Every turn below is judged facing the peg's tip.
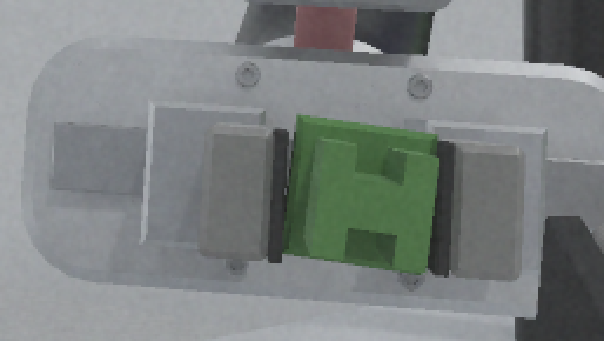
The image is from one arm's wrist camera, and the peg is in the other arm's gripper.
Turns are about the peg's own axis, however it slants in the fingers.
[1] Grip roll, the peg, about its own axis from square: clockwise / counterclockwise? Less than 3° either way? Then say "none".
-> Clockwise
